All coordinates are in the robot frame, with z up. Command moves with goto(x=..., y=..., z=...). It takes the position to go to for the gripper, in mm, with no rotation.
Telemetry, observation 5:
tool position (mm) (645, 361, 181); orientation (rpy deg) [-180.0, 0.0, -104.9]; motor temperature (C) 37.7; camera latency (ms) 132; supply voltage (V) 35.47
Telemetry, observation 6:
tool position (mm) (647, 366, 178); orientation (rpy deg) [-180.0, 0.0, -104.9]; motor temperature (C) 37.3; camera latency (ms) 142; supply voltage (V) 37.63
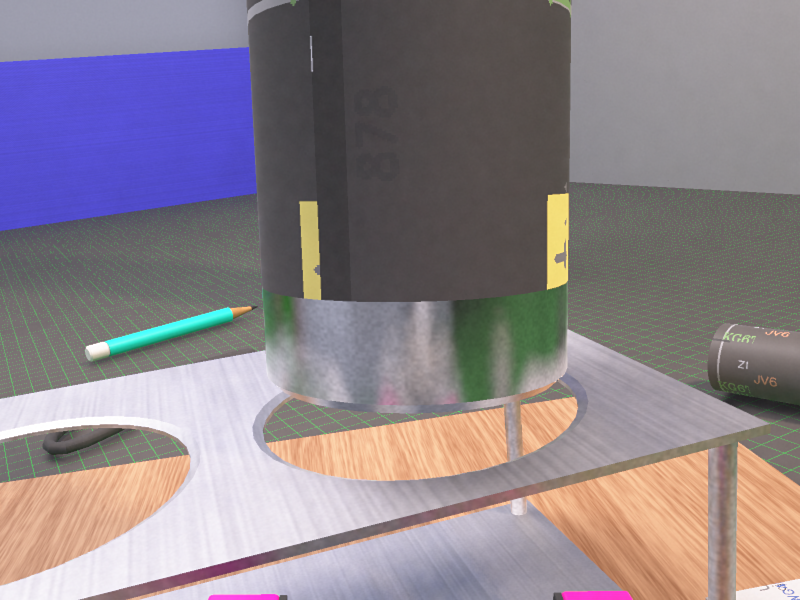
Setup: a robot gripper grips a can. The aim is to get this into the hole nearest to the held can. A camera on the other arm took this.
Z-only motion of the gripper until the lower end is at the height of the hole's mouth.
goto(x=647, y=366, z=171)

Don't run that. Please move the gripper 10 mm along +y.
goto(x=647, y=376, z=178)

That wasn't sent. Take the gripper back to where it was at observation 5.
goto(x=645, y=361, z=181)
